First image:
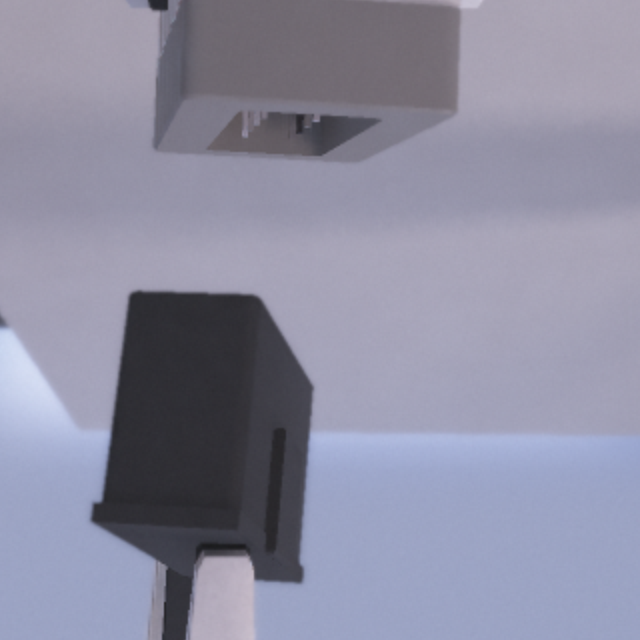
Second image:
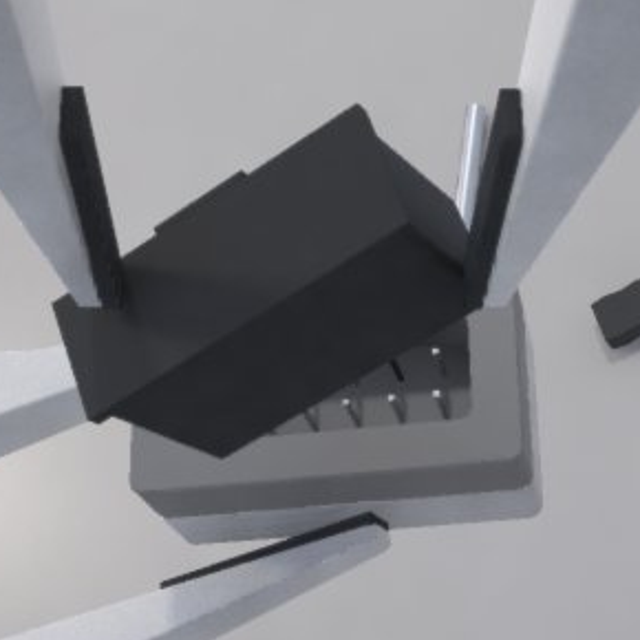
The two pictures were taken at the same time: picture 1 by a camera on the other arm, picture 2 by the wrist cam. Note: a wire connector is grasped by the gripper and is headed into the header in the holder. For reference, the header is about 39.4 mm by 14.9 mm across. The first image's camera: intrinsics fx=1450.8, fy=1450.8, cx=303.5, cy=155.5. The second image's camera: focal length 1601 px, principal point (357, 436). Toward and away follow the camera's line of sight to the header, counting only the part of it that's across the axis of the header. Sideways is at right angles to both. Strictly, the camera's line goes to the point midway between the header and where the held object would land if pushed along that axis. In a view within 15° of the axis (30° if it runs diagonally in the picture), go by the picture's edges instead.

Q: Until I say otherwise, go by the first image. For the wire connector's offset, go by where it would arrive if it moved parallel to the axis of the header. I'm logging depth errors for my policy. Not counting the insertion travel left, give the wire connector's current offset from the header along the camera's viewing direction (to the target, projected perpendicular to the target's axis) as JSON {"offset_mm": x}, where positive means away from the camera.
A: {"offset_mm": 6.3}
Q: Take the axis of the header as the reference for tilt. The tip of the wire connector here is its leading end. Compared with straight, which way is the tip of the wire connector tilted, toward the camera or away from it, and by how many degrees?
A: Away from the camera, 17°
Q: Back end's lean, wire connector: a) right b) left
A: b
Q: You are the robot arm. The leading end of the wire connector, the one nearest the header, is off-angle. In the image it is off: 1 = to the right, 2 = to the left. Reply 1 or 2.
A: 1
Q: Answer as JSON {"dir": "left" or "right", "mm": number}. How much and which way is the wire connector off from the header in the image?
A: {"dir": "left", "mm": 5.4}
